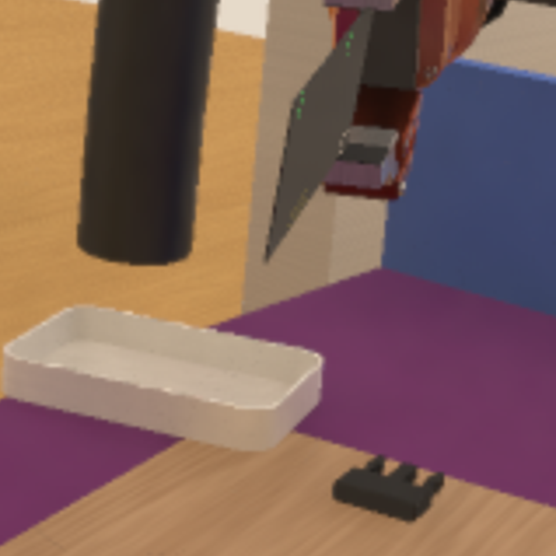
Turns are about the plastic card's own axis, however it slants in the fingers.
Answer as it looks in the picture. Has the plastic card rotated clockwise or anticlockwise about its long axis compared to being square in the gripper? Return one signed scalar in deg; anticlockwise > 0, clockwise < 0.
-9
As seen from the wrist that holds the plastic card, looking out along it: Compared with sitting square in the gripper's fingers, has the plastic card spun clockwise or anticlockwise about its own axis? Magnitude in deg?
9° anticlockwise
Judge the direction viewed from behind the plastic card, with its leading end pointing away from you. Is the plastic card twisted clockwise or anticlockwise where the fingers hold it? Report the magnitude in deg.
9° anticlockwise
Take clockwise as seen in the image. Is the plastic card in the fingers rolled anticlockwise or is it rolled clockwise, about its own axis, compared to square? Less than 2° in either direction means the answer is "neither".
clockwise
